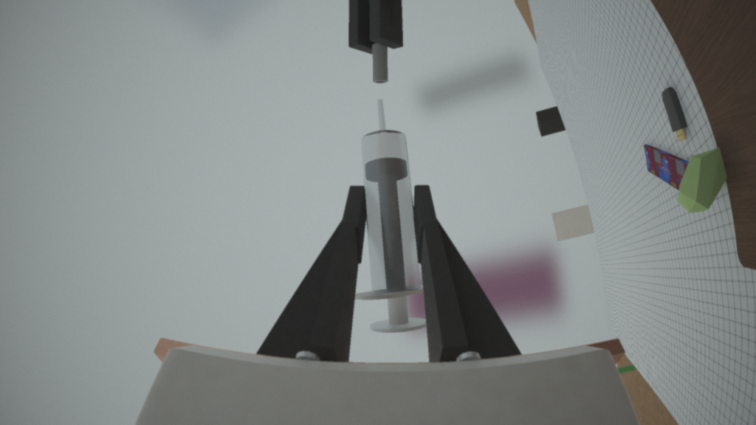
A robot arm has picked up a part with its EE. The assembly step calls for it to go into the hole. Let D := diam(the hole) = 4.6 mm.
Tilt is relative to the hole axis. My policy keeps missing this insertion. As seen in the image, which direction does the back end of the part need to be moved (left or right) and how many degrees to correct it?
Left, 4.0 degrees
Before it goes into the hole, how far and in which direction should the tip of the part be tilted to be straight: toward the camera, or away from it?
20.0° toward the camera
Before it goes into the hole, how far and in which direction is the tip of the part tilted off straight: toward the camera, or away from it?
20.0° away from the camera
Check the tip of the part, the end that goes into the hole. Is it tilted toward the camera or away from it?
Away from it
